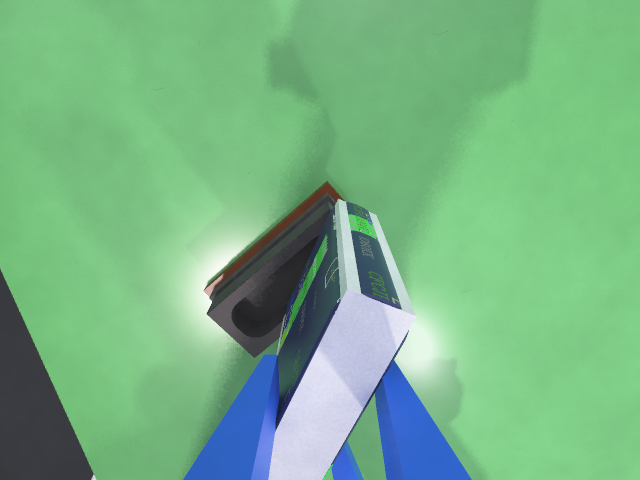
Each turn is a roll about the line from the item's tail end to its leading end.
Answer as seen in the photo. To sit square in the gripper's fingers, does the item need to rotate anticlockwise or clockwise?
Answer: anticlockwise

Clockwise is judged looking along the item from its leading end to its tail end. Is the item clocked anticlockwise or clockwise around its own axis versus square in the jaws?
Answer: anticlockwise
